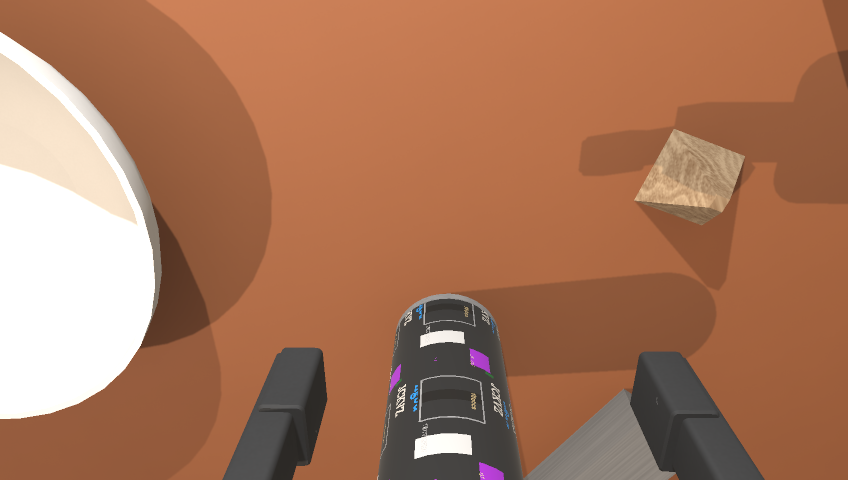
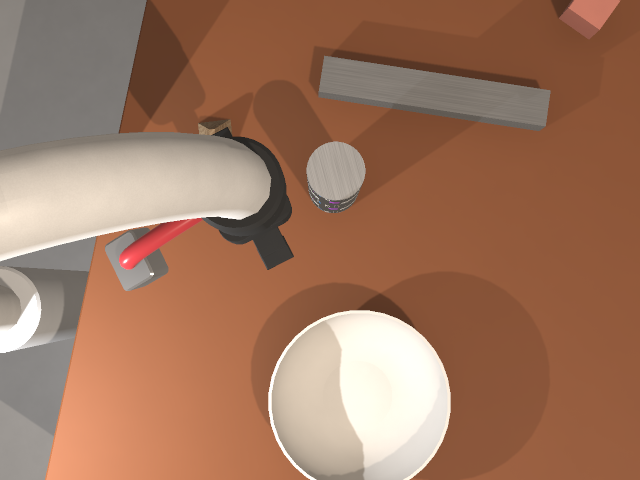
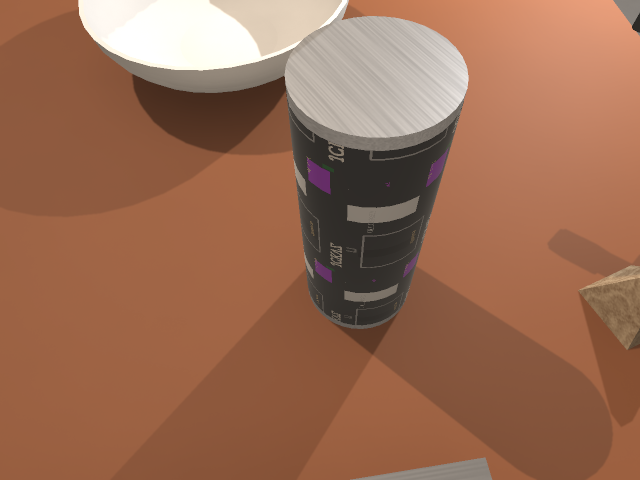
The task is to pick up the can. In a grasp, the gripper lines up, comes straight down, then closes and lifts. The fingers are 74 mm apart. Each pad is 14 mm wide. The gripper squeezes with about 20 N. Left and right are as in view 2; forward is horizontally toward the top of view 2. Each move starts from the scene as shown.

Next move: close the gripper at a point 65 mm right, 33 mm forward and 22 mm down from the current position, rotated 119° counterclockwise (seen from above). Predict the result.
It's held firmly, and lifts cleanly.

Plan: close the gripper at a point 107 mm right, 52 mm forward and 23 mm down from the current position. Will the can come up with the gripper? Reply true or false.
false

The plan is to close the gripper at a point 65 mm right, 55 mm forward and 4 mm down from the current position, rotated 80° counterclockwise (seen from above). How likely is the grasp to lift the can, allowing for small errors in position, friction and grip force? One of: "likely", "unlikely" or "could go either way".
unlikely

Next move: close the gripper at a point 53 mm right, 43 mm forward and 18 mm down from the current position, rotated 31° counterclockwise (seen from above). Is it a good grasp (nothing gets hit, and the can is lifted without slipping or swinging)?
No.

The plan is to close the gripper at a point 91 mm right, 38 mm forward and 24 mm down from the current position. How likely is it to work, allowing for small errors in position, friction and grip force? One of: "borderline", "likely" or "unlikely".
borderline

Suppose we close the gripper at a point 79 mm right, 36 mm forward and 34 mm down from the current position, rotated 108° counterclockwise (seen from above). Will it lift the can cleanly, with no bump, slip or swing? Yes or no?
Yes

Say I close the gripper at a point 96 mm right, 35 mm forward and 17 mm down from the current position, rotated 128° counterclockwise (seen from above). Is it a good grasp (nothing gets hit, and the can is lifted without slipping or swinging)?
No.

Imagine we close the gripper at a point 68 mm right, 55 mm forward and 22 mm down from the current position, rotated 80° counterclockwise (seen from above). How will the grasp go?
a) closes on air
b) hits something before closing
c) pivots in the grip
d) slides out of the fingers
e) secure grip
d

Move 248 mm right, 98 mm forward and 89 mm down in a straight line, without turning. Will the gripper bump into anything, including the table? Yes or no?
No

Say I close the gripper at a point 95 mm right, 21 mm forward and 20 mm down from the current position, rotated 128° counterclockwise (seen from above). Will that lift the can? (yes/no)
no
